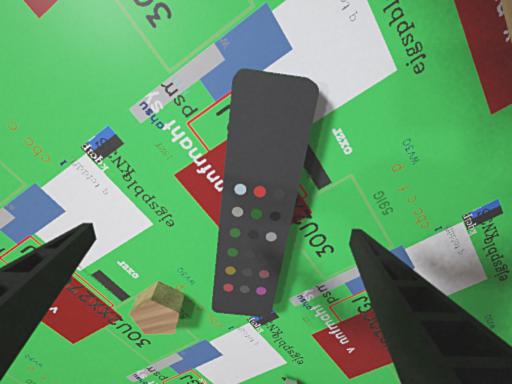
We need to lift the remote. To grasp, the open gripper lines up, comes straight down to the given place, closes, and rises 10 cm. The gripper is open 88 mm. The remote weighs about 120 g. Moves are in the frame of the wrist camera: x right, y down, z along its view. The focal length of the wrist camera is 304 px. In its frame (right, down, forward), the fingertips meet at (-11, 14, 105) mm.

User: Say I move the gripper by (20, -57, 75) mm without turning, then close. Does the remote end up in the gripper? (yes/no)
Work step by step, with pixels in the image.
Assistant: Open fingertips: (195, 117) and (344, 121)
Their height above the table: 5 mm
Way in: clear.
The fingers overlap it by 13 mm from their tips.
Width at the pads: 46 mm
Once gripped, the pads press on it about 5° from head-on.
Weight: about 120 g
Center of mass: (255, 211), 62 mm horizontally from the middle of where it's gripped
The pads can hold that.
Answer: yes
